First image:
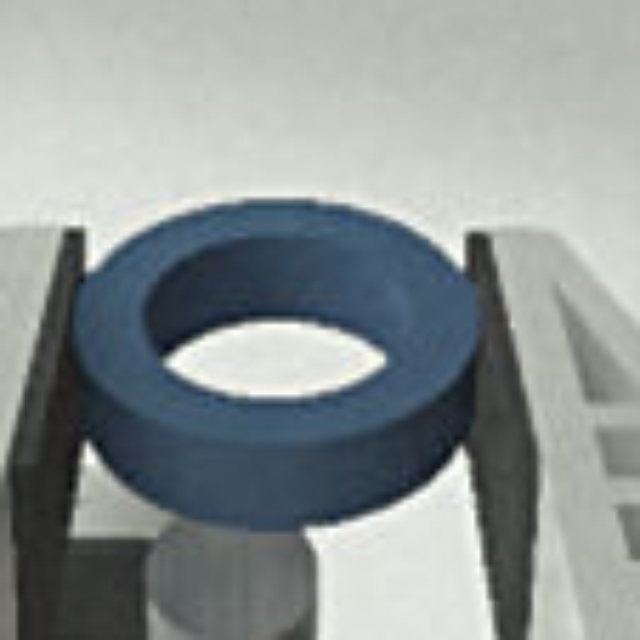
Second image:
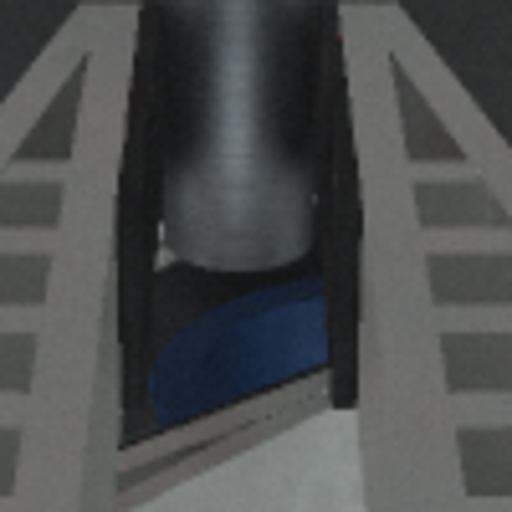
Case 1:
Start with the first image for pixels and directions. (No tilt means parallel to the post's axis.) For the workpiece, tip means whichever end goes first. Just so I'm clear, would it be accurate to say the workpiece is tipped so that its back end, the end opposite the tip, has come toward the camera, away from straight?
No
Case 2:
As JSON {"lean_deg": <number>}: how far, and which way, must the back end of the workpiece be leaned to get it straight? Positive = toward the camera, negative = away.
{"lean_deg": 12}
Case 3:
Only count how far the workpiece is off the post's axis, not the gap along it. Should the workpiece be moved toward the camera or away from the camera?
toward the camera
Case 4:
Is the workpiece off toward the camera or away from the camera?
away from the camera
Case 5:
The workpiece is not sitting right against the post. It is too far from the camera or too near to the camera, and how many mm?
Too far from the camera, by 4.6 mm.
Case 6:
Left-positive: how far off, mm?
-2.8 mm
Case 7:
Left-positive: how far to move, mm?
2.8 mm
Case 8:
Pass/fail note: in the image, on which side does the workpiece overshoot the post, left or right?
Right
